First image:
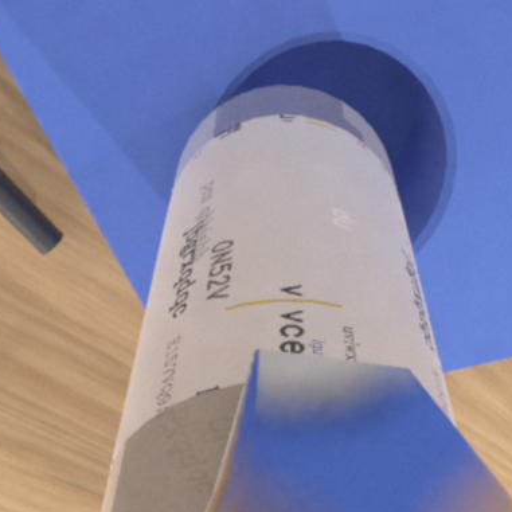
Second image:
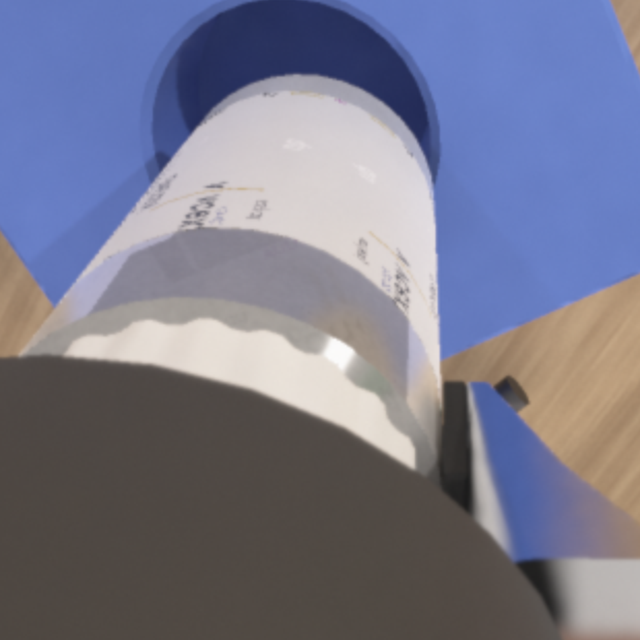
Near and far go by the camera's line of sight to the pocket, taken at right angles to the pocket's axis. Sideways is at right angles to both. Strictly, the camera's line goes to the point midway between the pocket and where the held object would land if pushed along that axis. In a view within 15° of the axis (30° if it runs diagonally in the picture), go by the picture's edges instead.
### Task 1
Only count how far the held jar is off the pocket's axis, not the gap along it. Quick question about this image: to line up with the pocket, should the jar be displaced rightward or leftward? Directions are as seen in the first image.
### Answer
It should be displaced rightward.
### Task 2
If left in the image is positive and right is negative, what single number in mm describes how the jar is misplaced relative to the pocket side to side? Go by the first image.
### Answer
+9.7 mm
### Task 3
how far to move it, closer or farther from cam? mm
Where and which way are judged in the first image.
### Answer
closer, 0.9 mm
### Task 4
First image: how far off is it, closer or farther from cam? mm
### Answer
farther, 0.9 mm
